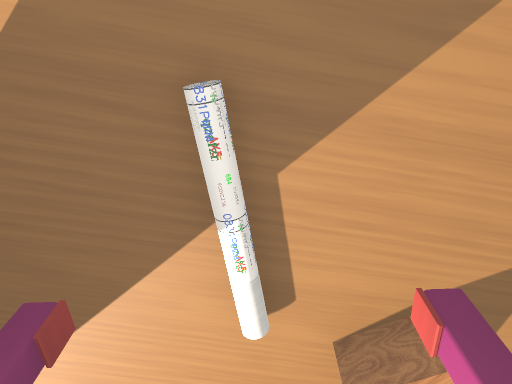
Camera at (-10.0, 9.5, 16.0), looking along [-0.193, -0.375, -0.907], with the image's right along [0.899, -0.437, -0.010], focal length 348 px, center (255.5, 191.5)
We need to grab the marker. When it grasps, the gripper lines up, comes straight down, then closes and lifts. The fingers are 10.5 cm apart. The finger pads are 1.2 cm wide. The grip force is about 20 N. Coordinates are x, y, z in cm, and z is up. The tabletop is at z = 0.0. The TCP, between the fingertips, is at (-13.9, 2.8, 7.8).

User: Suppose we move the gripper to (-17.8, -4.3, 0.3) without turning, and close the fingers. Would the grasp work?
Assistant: Yes.

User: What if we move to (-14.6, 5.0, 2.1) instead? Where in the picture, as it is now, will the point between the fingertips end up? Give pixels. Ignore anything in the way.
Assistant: (207, 184)

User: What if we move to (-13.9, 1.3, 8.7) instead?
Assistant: (260, 365)

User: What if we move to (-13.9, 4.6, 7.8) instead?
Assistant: (209, 263)

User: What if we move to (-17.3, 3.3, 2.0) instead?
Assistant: (176, 235)
